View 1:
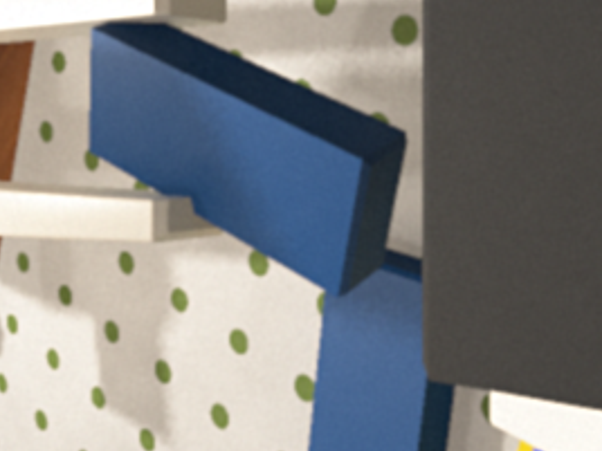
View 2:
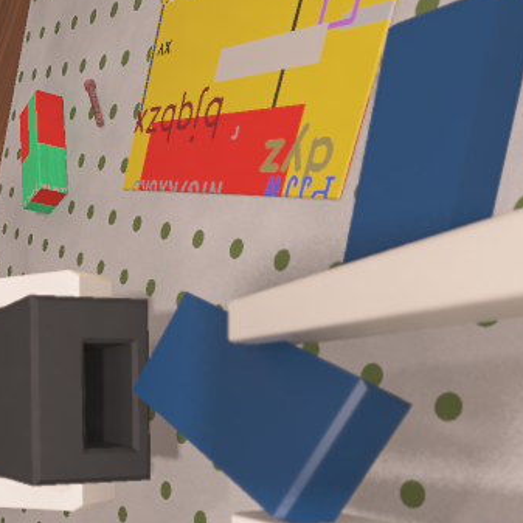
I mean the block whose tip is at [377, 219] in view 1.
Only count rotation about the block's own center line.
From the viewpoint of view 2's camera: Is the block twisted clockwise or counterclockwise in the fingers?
Clockwise
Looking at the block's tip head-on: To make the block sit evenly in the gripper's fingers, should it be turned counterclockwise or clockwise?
Clockwise
